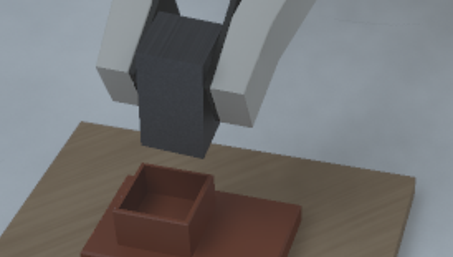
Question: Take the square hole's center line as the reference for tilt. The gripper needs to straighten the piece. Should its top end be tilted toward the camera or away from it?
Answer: away
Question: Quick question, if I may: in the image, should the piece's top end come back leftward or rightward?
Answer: It should come back 3° leftward.
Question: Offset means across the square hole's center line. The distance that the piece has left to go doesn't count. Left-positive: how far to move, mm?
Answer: 7 mm
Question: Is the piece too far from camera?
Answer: Yes
